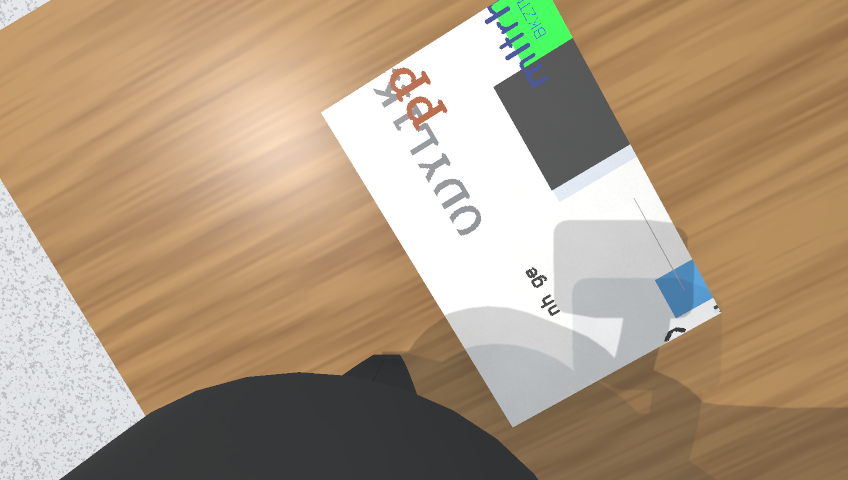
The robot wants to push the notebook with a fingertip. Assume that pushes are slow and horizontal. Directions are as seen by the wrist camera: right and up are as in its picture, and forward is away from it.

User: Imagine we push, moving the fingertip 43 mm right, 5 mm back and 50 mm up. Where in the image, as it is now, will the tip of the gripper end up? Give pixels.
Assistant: [499, 236]

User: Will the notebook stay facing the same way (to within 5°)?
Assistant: Yes
